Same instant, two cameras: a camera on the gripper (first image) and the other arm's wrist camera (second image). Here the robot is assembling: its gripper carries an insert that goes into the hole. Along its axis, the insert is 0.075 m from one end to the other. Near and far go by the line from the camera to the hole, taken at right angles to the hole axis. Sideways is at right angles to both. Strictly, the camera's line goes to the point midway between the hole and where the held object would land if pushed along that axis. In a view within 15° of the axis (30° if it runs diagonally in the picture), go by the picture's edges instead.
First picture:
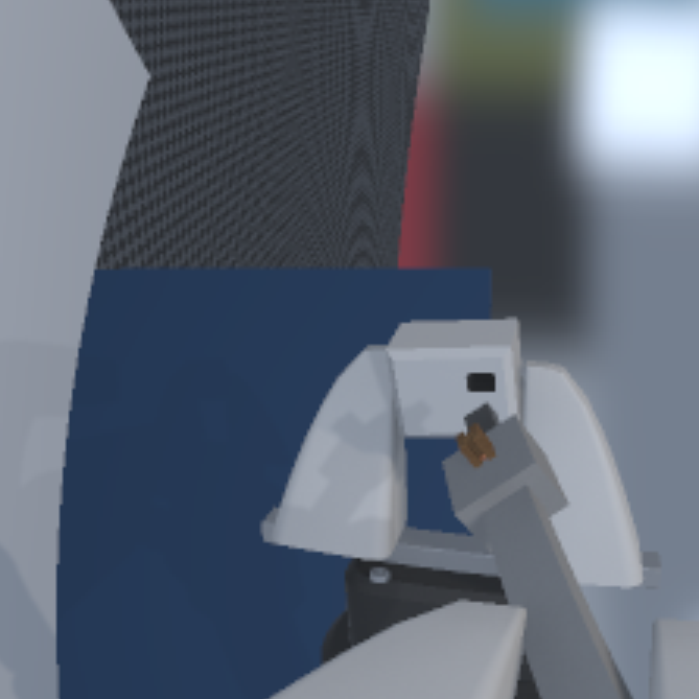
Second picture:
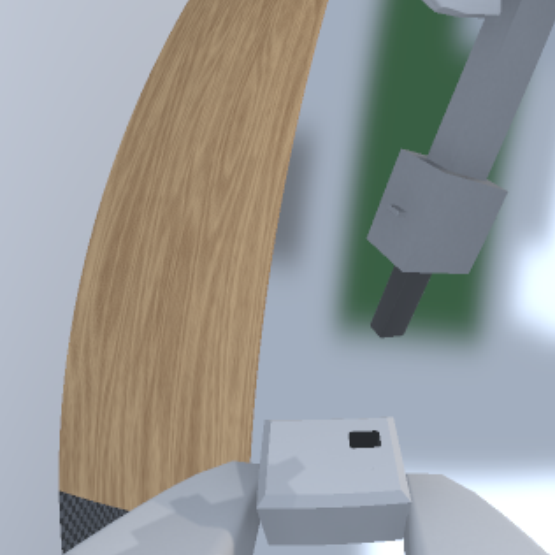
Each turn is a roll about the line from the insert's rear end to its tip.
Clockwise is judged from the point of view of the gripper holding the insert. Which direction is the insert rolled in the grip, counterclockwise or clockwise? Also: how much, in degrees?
30° counterclockwise
